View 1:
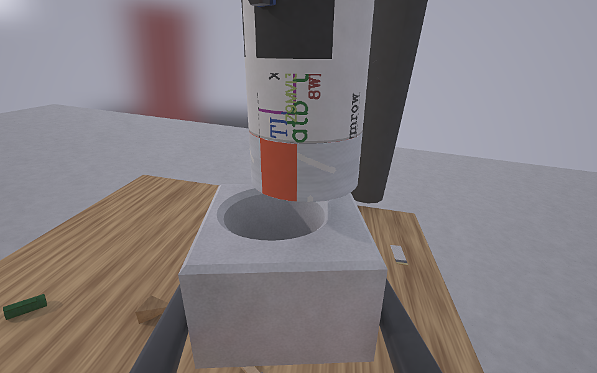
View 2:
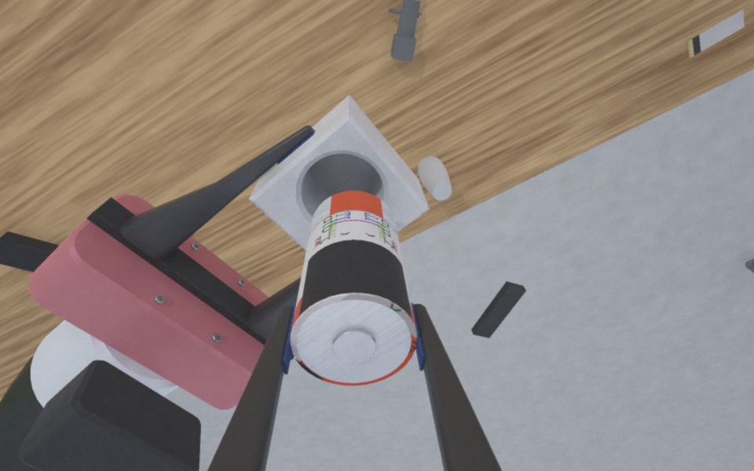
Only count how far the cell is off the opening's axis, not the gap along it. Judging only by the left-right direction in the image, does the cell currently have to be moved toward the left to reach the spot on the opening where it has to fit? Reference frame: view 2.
Yes

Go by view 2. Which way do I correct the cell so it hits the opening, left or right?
left

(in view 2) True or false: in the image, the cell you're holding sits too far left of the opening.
False

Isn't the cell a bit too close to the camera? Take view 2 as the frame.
No

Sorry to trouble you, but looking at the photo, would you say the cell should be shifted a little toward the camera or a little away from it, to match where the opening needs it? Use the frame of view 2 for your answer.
toward
